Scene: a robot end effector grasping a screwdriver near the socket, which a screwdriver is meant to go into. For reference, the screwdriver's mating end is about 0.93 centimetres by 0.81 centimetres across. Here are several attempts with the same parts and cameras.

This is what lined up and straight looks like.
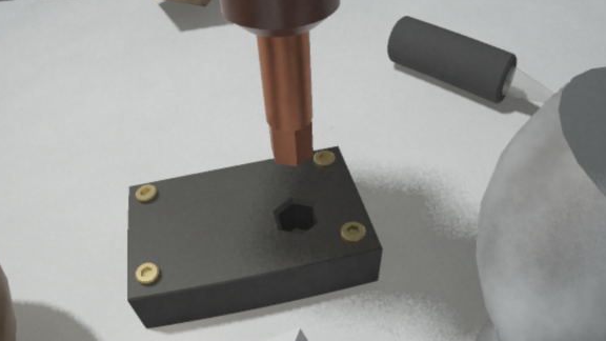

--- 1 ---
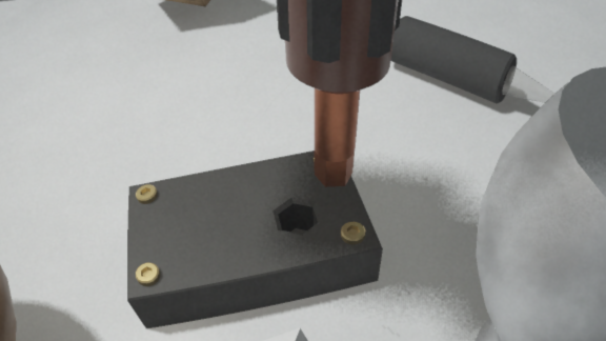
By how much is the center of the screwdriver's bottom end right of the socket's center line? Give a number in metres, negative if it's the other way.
0.009
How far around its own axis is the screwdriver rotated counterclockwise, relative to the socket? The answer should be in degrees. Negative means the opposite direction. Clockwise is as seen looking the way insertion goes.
19.7
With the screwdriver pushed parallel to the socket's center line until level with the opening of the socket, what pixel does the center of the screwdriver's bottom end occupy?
[333, 192]

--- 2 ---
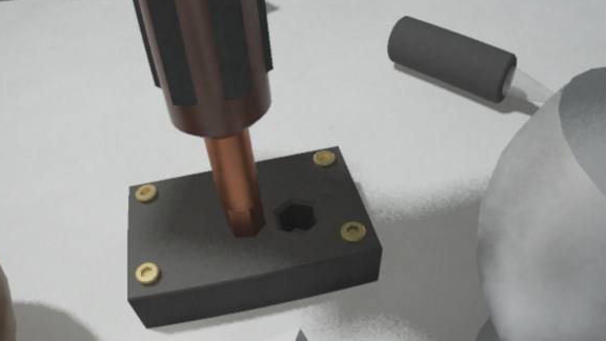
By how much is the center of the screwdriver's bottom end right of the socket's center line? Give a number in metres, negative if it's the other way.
-0.012
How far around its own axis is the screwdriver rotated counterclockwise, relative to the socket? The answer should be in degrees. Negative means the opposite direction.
16.2
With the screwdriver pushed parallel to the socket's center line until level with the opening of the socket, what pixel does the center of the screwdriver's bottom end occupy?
[247, 227]

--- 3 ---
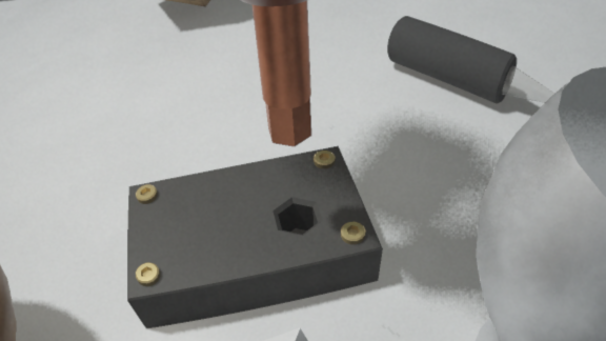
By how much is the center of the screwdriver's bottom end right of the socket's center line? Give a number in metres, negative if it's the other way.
0.000
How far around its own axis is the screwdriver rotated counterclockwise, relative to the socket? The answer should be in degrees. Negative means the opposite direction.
0.0
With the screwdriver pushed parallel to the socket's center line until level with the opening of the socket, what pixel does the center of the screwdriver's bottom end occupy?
[296, 215]

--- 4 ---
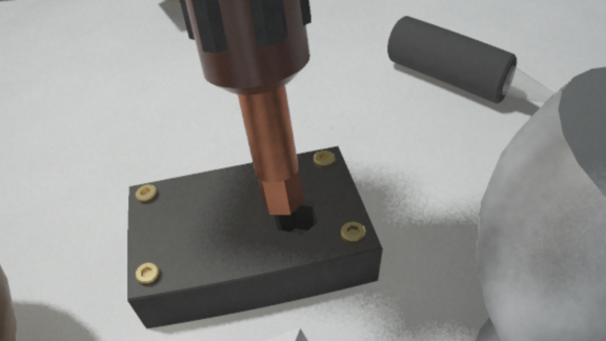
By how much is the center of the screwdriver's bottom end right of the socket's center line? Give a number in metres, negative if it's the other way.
-0.003
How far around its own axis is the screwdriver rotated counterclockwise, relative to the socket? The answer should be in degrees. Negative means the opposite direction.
9.0
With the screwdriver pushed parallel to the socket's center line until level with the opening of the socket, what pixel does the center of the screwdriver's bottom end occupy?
[286, 227]

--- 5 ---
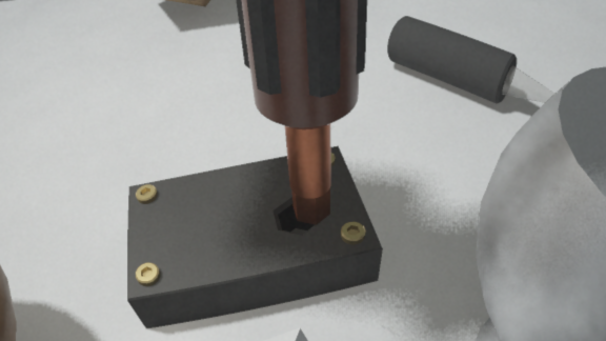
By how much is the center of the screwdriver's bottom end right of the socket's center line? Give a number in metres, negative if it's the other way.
0.004
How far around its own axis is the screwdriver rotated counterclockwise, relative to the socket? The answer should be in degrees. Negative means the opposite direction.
0.0
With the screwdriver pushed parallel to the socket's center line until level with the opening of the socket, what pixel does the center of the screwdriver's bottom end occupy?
[311, 213]

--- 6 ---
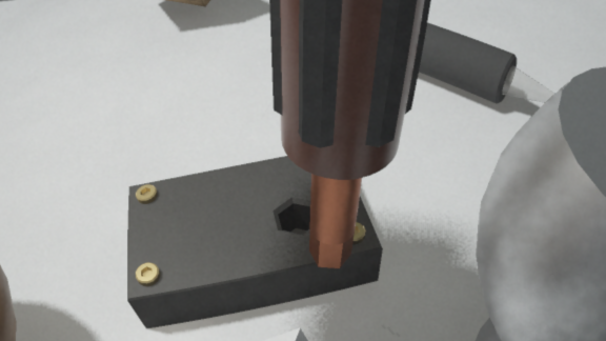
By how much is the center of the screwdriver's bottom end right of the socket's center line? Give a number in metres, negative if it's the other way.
0.007
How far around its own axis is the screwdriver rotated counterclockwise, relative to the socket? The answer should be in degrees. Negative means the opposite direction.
11.1
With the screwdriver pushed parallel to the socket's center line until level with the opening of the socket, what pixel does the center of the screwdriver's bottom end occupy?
[330, 257]

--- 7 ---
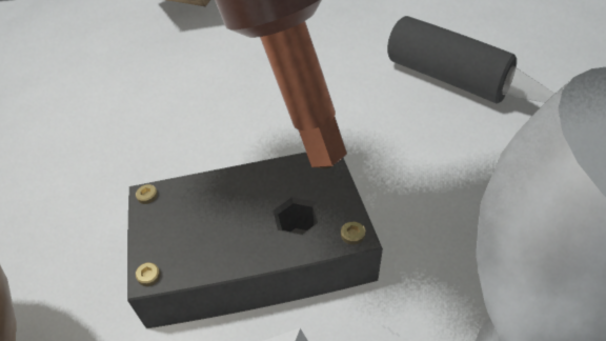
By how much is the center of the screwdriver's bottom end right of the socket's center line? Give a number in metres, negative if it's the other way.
0.008
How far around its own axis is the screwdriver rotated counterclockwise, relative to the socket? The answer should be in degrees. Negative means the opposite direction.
-0.9
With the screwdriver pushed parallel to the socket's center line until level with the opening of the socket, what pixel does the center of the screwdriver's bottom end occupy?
[328, 208]
